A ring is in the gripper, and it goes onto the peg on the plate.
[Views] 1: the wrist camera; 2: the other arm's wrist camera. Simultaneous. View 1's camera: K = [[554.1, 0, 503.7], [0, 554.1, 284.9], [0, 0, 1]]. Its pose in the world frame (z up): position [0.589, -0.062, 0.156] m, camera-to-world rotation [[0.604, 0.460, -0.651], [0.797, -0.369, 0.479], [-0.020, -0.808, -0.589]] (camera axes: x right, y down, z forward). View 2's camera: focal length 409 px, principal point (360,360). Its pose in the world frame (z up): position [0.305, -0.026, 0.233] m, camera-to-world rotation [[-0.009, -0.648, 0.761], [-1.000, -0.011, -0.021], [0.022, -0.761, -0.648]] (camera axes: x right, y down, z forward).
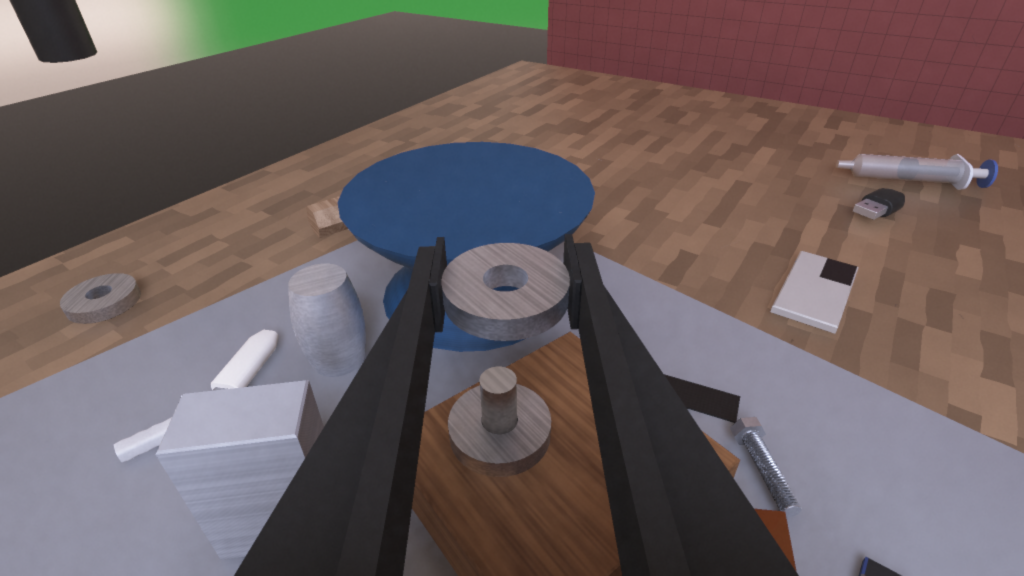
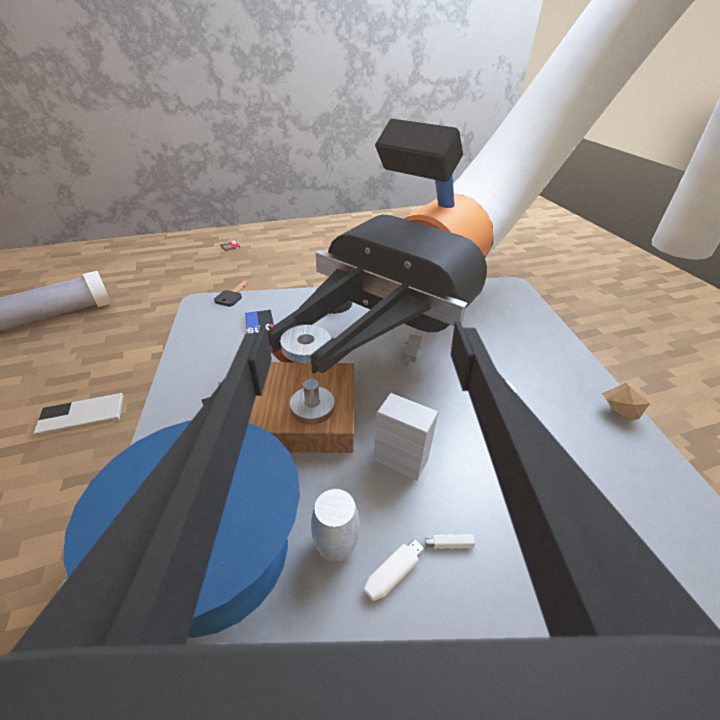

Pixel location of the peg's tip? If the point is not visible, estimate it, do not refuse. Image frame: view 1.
(498,379)
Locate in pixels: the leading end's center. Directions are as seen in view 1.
(505,299)
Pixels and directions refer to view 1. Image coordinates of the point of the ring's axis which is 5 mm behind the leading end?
(505,282)
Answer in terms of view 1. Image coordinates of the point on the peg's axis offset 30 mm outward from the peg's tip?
(494,292)
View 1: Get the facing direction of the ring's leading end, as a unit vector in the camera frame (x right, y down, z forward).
[0.02, 0.80, 0.60]
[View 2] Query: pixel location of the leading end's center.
(306,347)
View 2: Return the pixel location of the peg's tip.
(310,384)
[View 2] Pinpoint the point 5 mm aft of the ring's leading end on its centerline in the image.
(305,341)
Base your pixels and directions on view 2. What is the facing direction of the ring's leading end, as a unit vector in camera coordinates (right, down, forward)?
[-0.03, 0.77, 0.64]
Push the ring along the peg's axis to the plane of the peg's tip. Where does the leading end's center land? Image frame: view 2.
(309,381)
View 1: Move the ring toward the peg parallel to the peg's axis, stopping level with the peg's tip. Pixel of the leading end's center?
(507,382)
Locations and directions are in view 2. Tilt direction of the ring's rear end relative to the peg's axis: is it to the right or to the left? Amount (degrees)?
right, 1°
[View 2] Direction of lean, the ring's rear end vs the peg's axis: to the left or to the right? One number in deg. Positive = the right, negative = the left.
1
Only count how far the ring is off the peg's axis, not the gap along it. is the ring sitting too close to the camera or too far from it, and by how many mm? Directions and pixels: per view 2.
too far from the camera, 3 mm
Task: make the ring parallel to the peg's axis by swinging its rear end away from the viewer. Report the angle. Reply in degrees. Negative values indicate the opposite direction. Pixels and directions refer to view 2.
-1
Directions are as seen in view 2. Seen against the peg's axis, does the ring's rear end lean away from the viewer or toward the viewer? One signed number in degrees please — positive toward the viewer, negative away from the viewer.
-1
